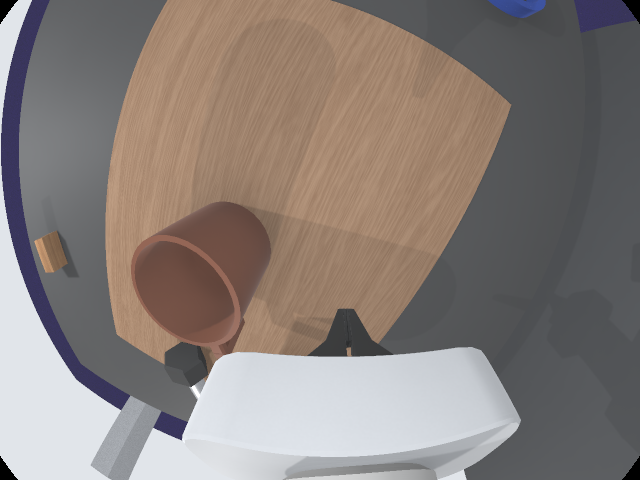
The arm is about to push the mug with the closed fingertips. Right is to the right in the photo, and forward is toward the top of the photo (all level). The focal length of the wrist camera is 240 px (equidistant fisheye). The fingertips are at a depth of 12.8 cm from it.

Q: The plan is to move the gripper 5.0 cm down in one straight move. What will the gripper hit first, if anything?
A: Nothing

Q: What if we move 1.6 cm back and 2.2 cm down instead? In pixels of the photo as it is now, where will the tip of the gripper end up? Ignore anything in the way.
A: (342, 310)

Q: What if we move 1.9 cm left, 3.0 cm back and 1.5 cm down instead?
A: (313, 332)

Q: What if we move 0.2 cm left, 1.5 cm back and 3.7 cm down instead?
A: (338, 296)

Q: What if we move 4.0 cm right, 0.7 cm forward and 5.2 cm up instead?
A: (451, 372)

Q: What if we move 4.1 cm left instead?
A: (271, 309)

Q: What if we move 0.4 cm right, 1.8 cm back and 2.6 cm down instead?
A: (347, 309)

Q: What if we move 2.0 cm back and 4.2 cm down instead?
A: (341, 297)

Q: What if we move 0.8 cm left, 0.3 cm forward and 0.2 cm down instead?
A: (332, 304)
